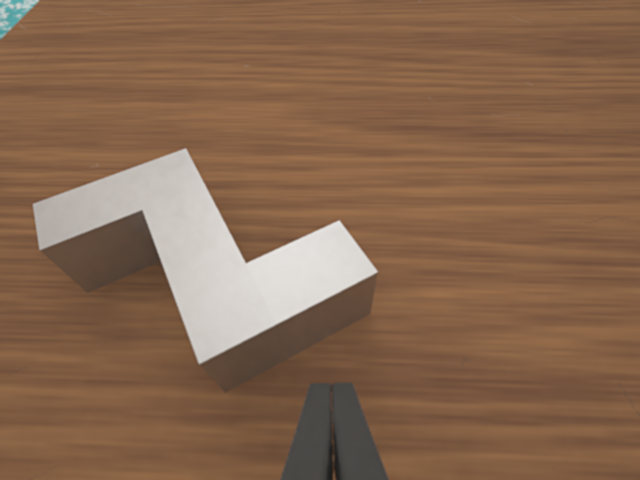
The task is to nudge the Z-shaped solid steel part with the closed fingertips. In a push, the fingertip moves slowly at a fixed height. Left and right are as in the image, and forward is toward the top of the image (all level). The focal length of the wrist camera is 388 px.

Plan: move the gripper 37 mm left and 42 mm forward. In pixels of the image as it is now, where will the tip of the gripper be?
(233, 292)

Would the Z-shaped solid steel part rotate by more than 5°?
No.

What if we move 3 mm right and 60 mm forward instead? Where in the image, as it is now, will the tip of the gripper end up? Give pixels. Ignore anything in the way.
(335, 251)

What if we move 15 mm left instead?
(285, 410)
